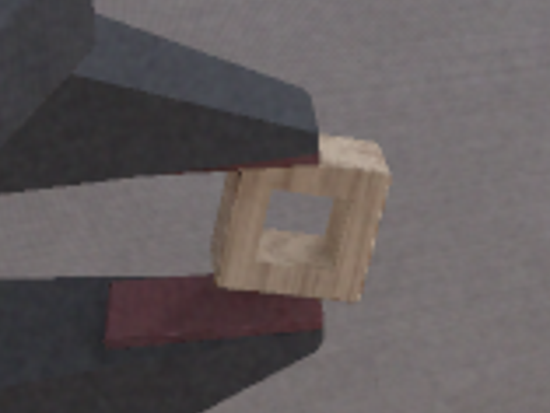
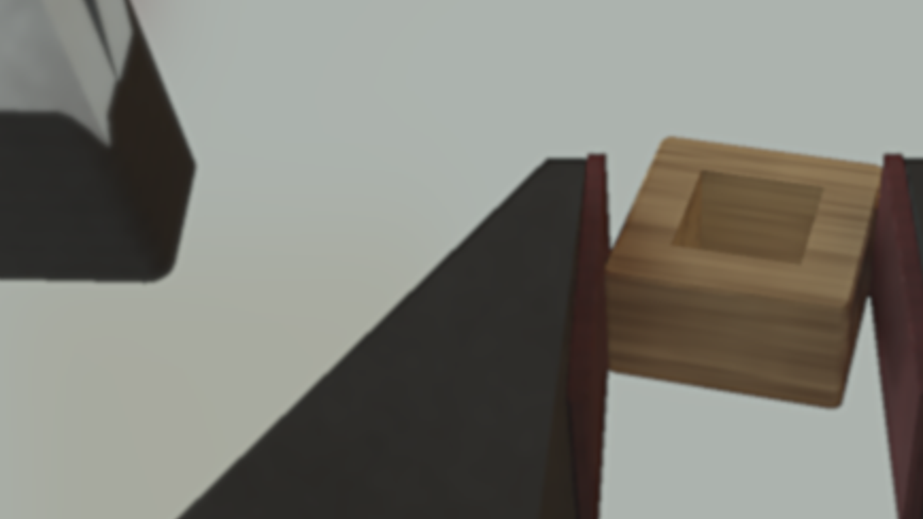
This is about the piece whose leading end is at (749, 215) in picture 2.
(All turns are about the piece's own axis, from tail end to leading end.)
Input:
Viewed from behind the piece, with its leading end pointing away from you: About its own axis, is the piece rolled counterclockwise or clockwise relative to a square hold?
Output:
Counterclockwise
